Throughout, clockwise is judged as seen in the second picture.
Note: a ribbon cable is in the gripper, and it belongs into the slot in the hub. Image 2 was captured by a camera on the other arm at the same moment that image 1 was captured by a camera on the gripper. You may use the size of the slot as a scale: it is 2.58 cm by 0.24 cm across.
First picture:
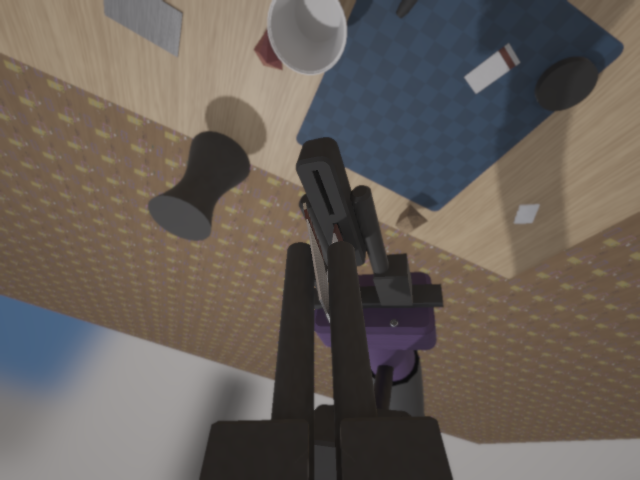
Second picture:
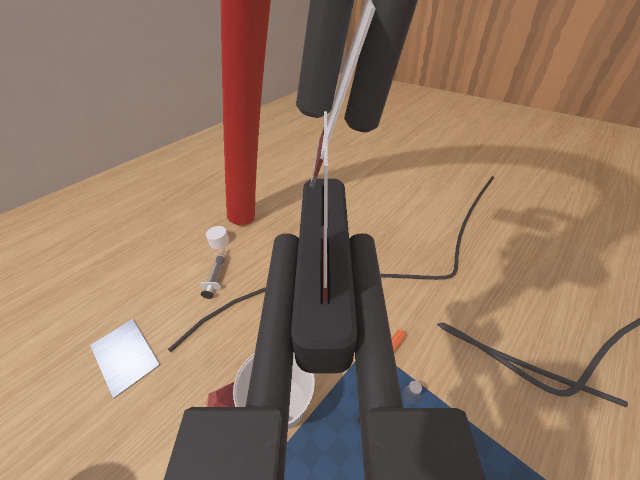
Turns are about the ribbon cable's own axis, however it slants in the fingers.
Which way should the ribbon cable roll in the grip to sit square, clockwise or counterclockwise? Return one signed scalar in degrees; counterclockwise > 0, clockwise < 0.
-13
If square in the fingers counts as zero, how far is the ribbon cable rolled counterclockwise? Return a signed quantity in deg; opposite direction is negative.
13
